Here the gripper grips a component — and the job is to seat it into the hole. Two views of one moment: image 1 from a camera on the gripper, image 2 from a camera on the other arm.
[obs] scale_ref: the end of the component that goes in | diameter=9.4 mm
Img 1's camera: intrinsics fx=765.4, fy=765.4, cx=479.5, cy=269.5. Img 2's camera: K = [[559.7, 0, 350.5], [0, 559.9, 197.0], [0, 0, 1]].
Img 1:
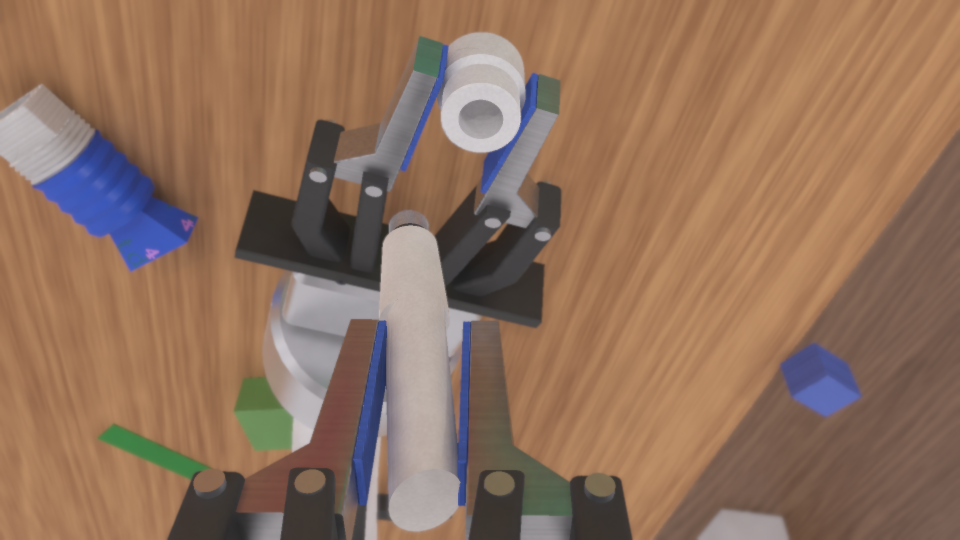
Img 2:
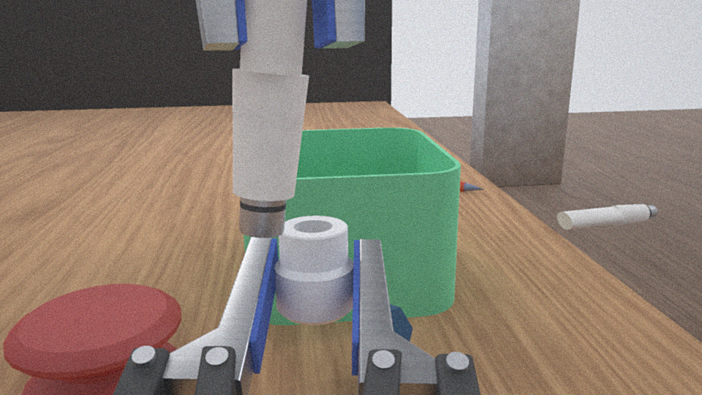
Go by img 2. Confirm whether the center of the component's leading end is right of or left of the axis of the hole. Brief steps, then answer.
Leading end at x=261, y=231, hole at x=313, y=226
Gap along the axis ≈ 8.7 mm
Pushed straight in, it lands at x=263, y=269
Its miss has a component of 50.7 px left
Scale that way ≈ 4.23 px/mm
Offset = 50.7 / 4.23 = 12.0 mm
Final answer: left
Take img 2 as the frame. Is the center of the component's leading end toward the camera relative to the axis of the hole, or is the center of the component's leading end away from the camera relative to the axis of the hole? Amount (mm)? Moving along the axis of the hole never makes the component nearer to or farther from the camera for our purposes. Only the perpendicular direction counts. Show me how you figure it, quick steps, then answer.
Img 2: leading end at x=261, y=231, hole at x=313, y=226
Img 1: leading end at x=408, y=225, hole at x=480, y=119
Let g be the gap along the axis, d the offset away from img 2's camera, and s the offset to the right in img 2
s ≈ -12.0 mm
In img 2 it looks -0.7 mm out along the axis: 0.94 g + 0.33 d + 0.01 s = -0.7
In img 1 it looks 24.9 mm out along the axis: 0.51 g - 0.84 d + 0.17 s = 24.9
Solving: g = 8.8 mm, d = -26.7 mm
Final answer: toward, 26.7 mm
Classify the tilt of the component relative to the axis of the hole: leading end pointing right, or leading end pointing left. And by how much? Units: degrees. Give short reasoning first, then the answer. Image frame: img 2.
Leading end at x=261, y=231
30 mm back along its center line: x=270, y=86
If it were straight, that would be at x=253, y=85
The difference has a component of 17.0 px right
At about 5.16 px/mm, that's 17.0 / 5.16 = 3.3 mm
Its back end leans asin(3.3 / 30) = 6° that way, so its leading end points left
Final answer: left, 6°
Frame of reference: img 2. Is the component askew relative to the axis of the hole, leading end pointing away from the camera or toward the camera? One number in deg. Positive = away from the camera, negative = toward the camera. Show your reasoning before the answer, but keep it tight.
If it were straight, the component would be seen about 71° from end-on
It's seen about 72° from end-on
Its back end leans 72 - 71 = 1° away from the camera, so its leading end points toward the camera
Final answer: -1
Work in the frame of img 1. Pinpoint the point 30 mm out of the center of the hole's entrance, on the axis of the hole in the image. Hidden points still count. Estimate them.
x=479, y=199
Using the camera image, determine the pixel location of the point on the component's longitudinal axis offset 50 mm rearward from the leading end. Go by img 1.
x=418, y=386
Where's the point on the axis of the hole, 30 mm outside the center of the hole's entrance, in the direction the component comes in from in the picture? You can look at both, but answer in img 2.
x=309, y=111
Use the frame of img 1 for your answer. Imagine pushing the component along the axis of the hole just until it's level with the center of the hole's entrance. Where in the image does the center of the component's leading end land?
x=411, y=203
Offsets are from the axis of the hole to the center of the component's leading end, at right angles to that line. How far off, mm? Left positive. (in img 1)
14.9 mm
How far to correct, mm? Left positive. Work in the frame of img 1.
-14.9 mm
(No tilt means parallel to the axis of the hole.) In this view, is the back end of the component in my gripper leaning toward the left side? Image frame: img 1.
No
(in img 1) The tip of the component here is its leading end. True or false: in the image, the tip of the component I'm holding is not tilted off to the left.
False
